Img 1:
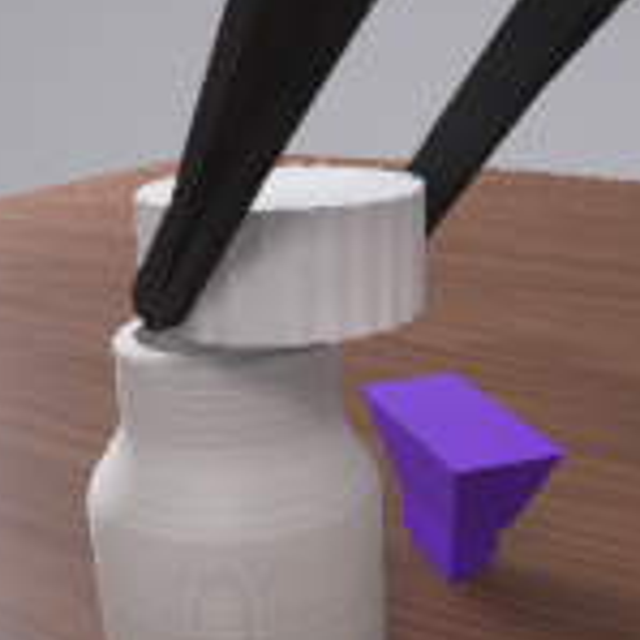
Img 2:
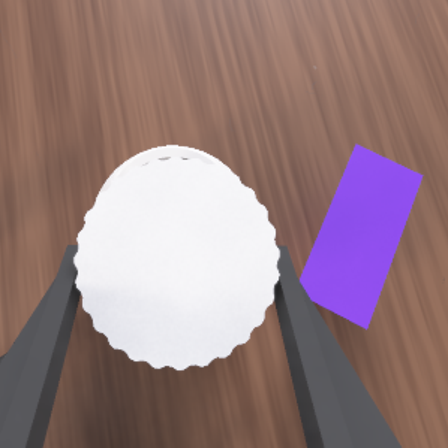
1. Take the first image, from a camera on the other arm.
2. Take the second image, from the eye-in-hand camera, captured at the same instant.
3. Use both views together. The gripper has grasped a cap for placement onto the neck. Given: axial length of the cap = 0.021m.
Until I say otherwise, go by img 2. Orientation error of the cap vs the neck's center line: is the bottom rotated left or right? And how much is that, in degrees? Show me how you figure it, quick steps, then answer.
Bottom at (177, 262)
20 mm back along its center line: (177, 256)
If it were straight, that would be at (177, 256)
The difference has a component of 0.0 px left
At about 4.23 px/mm, that's 0.0 / 4.23 = 0.0 mm
Its tail end leans asin(0.0 / 20) = 0° that way
Answer: 0°
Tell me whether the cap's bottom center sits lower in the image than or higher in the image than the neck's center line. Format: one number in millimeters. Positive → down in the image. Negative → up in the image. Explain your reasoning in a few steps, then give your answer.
Bottom at (177, 262), neck at (172, 212)
Gap along the axis ≈ 6.4 mm
Pushed straight on, it lands at (177, 263)
Its miss has a component of 51.0 px down in the image
Scale that way ≈ 3.6 px/mm
Offset = 51.0 / 3.6 = 14.2 mm
Answer: 14.2
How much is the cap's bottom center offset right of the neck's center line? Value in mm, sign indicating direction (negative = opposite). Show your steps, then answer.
Bottom at (177, 262), neck at (172, 212)
Gap along the axis ≈ 6.4 mm
Pushed straight on, it lands at (177, 263)
Its miss has a component of 6.0 px right
Scale that way ≈ 3.52 px/mm
Offset = 6.0 / 3.52 = 1.7 mm
Answer: 1.7
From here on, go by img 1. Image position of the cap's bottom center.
(283, 304)
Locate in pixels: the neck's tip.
(224, 328)
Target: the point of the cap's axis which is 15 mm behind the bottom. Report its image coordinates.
(280, 218)
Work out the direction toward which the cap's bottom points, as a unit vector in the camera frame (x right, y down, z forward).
[0.00, 0.94, 0.33]
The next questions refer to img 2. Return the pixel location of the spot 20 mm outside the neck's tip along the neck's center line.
(171, 201)
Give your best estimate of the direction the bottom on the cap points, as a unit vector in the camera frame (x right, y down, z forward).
[-0.03, 0.35, 0.94]
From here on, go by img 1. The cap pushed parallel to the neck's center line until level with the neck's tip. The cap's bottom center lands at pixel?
(284, 340)
